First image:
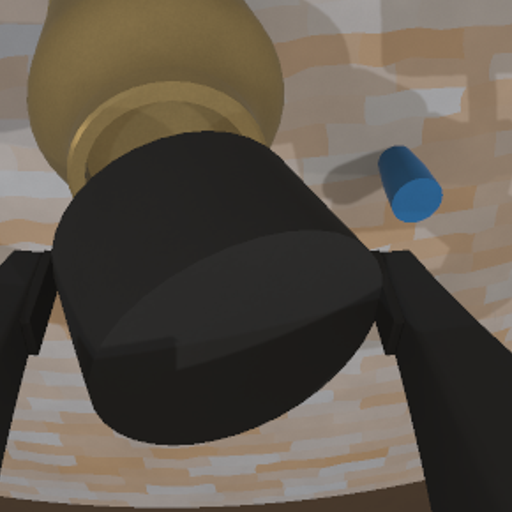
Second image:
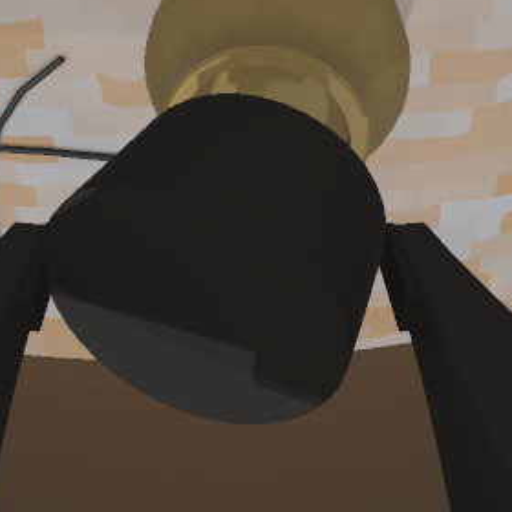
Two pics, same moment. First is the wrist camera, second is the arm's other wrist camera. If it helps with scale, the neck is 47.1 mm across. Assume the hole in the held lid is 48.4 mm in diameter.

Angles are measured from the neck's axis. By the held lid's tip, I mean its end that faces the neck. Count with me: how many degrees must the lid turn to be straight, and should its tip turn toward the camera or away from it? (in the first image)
3 degrees, away from the camera.
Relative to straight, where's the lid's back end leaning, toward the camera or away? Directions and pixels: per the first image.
It's leaning away from the camera.
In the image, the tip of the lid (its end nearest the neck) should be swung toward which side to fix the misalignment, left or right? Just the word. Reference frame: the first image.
right
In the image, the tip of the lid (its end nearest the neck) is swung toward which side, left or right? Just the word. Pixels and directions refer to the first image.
left
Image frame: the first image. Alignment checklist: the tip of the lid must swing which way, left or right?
right
